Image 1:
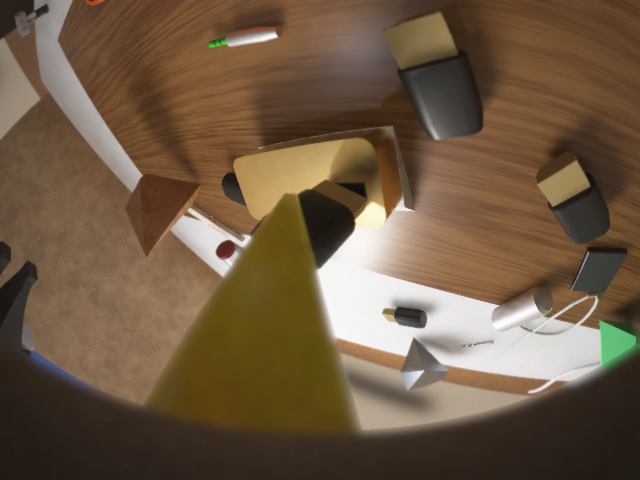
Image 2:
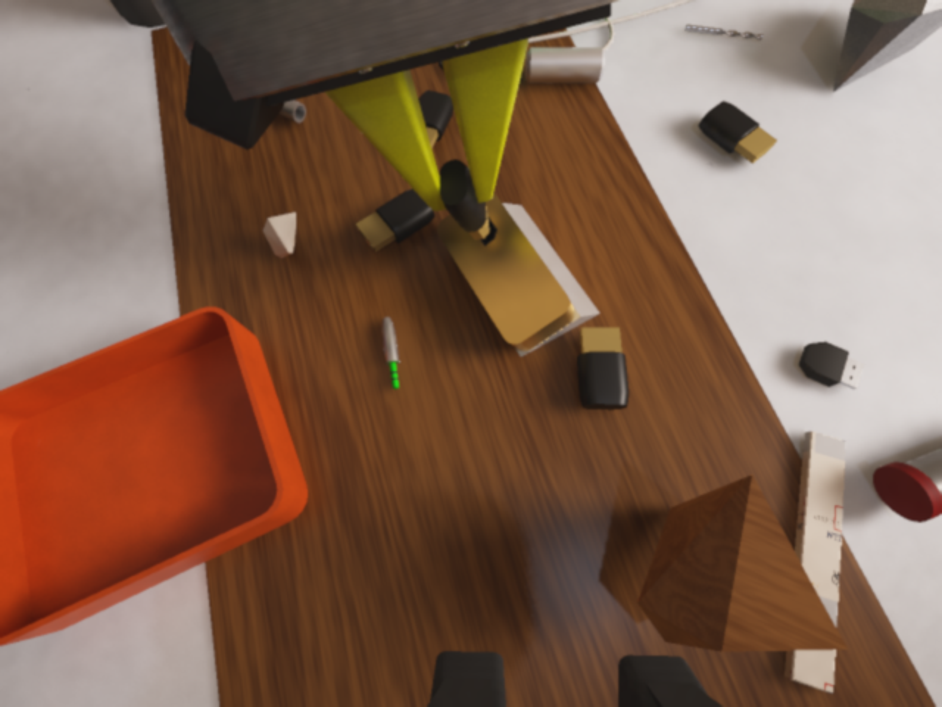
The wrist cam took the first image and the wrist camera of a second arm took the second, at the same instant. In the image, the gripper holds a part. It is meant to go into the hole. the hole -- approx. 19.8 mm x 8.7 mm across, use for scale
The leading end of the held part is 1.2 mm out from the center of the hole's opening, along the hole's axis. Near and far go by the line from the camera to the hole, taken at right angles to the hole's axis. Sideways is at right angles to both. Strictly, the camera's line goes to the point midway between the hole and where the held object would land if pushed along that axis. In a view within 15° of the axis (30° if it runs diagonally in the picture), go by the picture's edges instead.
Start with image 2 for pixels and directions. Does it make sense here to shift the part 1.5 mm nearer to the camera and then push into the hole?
No. Roll the part 27° anticlockwise, as seen from its rear end. Then make that move, and guide it straight in.
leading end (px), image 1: (344, 197)
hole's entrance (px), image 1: (342, 194)
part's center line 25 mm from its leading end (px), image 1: (308, 227)
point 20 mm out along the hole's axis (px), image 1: (314, 217)
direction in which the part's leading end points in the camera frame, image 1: [0.54, -0.51, 0.67]
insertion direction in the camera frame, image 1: [0.54, -0.51, 0.67]
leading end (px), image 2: (481, 221)
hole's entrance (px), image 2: (482, 225)
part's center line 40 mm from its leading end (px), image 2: (453, 182)
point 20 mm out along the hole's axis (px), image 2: (470, 207)
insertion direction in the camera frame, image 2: [0.32, 0.16, 0.93]
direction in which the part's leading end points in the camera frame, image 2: [0.32, 0.16, 0.93]
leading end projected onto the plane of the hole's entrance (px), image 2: (481, 222)
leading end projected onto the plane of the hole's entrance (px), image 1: (346, 195)
